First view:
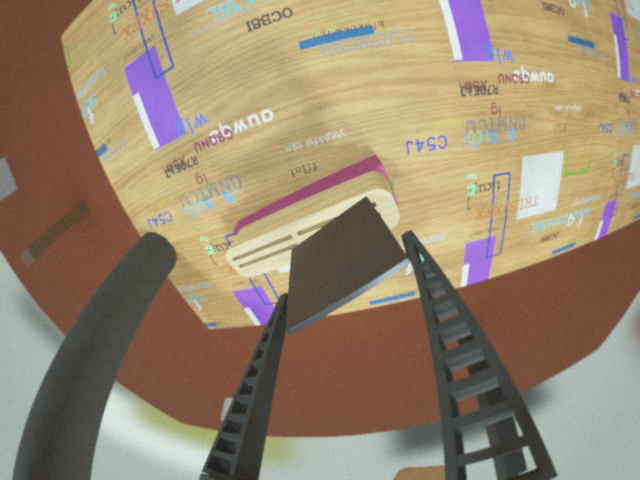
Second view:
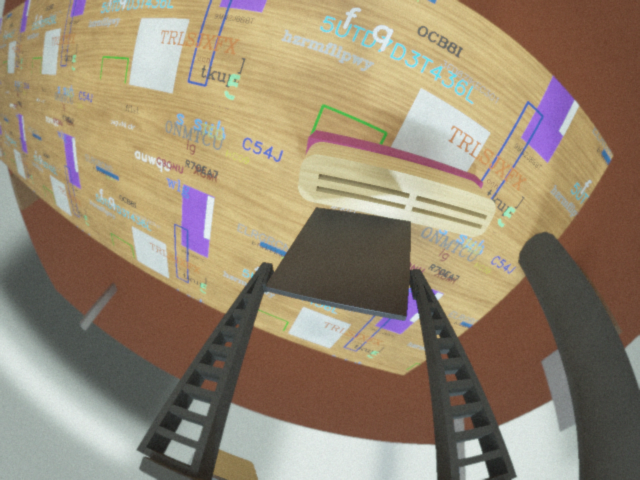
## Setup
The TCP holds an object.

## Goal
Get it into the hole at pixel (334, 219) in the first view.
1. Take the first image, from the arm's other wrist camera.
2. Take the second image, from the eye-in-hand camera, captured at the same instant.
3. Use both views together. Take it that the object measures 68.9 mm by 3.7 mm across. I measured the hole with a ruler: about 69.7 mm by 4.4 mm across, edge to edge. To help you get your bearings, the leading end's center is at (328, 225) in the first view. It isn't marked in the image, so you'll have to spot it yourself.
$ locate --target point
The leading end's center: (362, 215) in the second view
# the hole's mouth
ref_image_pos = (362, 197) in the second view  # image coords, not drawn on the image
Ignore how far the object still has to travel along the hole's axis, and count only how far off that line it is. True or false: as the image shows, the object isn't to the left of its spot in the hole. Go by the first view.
False

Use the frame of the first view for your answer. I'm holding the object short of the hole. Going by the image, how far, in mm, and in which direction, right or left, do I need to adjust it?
4.1 mm, right

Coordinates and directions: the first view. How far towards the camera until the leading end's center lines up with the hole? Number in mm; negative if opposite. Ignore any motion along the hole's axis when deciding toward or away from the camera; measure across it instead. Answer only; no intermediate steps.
-4.7

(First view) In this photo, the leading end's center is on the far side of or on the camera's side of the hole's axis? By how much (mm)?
Camera's side, 4.7 mm

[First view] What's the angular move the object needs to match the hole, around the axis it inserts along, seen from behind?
10 degrees clockwise

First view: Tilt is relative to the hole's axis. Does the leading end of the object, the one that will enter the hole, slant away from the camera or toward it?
away

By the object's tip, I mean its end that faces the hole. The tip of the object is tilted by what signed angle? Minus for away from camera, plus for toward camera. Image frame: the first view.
-8°

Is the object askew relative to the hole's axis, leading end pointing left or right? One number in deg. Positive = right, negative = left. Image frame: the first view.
-8

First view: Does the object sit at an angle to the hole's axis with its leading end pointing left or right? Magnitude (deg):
Left, 8°
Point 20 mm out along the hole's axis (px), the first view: (333, 233)
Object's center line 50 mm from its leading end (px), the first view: (336, 262)
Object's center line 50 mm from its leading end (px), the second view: (347, 260)
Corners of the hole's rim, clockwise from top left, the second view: (316, 185), (406, 204), (404, 209), (315, 191)
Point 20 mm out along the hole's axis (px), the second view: (363, 210)
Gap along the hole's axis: 16.1 mm
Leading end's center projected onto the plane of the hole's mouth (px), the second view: (361, 204)
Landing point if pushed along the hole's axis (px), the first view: (330, 213)
